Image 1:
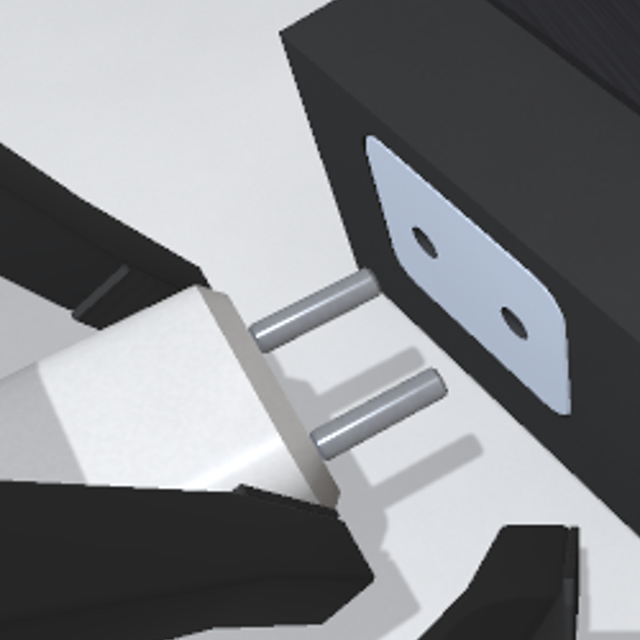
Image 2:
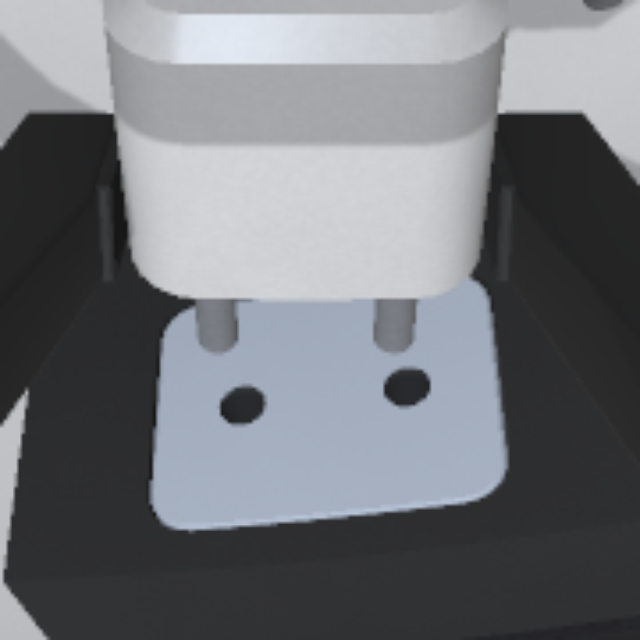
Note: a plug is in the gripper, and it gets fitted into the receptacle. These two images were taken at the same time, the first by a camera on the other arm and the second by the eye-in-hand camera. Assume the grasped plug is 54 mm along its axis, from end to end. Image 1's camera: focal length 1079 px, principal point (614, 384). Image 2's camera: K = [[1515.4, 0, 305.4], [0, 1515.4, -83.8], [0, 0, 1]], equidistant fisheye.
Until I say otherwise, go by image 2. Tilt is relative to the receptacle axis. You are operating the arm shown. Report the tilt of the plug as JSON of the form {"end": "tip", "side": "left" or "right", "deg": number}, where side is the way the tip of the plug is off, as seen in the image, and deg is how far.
{"end": "tip", "side": "left", "deg": 11}
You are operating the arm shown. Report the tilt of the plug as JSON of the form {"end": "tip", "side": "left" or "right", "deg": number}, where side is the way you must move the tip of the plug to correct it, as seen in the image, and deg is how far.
{"end": "tip", "side": "right", "deg": 11}
